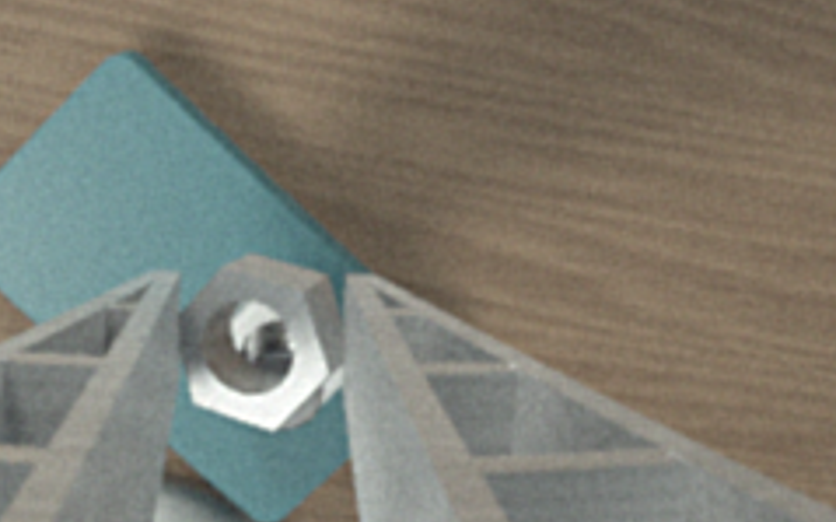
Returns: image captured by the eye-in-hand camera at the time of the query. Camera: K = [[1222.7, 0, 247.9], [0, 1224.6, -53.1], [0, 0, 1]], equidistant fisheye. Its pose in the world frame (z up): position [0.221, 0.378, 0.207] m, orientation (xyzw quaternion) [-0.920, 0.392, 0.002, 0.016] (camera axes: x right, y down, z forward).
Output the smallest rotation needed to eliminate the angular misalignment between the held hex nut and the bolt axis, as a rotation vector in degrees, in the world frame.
[16, 14, 0]

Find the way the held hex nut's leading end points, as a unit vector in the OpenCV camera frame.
[0.38, 0.04, 0.93]

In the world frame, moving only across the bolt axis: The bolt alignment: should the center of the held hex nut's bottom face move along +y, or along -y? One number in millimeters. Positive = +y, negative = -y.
-8.2

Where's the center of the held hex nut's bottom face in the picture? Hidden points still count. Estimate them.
[275, 330]

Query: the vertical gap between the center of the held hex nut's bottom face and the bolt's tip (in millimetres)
5.3 mm

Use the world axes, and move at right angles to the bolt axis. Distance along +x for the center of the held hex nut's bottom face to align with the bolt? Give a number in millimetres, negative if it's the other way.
-7.2

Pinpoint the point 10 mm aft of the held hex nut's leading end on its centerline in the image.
[248, 348]

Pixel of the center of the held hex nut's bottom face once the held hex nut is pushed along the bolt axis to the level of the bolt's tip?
[275, 319]

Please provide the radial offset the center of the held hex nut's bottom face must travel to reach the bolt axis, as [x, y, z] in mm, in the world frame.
[-7.2, -8.2, 0.0]

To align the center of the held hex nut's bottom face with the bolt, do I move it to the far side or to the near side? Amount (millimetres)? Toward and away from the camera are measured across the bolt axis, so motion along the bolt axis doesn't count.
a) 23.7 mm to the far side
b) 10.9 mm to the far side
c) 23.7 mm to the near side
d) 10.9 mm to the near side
b

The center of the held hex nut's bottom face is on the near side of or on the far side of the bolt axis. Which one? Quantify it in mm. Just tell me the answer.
Near side, 10.9 mm

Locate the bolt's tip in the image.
[282, 392]

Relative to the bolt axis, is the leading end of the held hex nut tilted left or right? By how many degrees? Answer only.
Right, 21 deg
